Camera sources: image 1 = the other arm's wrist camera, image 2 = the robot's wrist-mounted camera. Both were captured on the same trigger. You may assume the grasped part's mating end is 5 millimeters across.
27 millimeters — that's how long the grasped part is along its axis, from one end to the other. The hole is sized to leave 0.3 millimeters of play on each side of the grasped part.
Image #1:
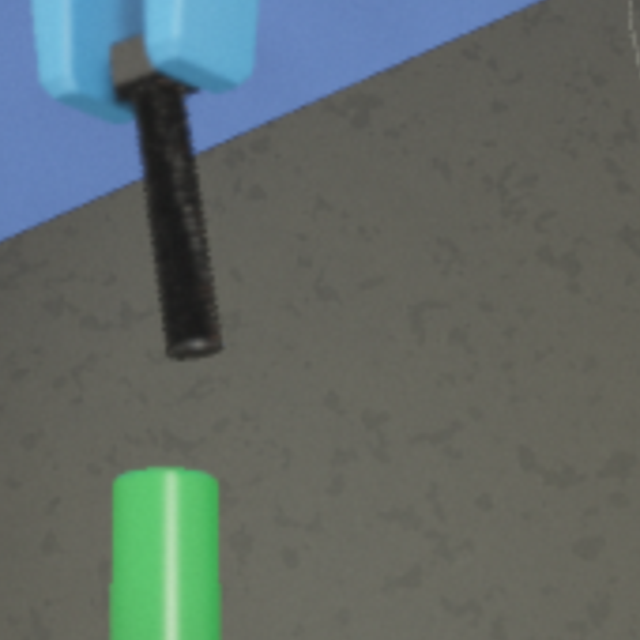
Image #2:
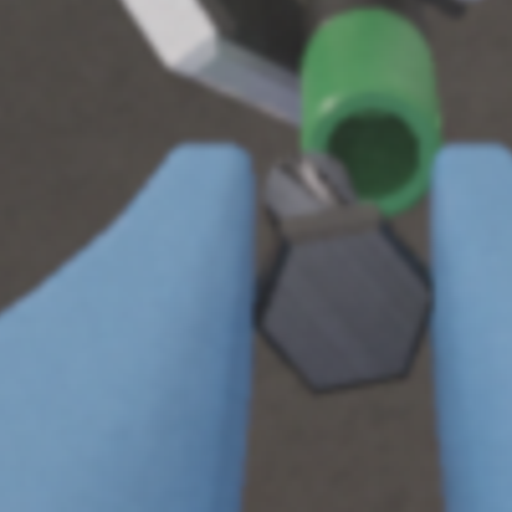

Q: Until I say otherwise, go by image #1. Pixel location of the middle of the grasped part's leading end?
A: [195, 353]
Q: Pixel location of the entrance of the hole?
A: [165, 479]
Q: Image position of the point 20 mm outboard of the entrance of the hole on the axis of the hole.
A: [165, 234]
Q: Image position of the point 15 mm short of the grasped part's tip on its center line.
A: [170, 175]
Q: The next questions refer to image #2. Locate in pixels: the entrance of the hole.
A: [372, 154]
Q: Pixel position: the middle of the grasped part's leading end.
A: [307, 192]
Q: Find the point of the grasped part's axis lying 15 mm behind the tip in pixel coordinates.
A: [327, 252]
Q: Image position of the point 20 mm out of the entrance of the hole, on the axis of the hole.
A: [379, 273]
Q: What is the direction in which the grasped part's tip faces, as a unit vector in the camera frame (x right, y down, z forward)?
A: [-0.08, -0.22, 0.97]
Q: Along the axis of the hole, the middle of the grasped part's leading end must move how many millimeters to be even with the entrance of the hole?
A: 9.1 mm
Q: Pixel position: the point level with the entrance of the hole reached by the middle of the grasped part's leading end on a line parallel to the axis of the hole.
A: [308, 142]
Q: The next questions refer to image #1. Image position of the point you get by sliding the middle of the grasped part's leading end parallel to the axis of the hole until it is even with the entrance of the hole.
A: [196, 471]
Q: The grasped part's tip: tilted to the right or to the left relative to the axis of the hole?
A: right
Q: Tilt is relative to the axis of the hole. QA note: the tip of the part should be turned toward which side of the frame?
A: Left
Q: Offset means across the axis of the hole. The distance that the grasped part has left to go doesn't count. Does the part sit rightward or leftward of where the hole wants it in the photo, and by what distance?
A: Rightward, 2.5 mm
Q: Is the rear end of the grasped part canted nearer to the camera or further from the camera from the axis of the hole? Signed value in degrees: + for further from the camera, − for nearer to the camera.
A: -3.1
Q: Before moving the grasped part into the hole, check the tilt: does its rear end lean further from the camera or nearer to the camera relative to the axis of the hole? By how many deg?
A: nearer, 3.1°
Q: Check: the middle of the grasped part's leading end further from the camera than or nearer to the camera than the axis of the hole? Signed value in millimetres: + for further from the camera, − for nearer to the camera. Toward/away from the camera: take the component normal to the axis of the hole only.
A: -2.9
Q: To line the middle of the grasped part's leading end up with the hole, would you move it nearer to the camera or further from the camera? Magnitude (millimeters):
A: further, 2.9 mm
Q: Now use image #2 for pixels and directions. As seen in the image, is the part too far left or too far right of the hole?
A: Too far left
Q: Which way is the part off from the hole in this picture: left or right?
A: left
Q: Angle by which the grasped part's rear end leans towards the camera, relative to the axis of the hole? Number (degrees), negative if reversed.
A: 7.3
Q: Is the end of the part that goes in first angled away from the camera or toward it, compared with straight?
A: away
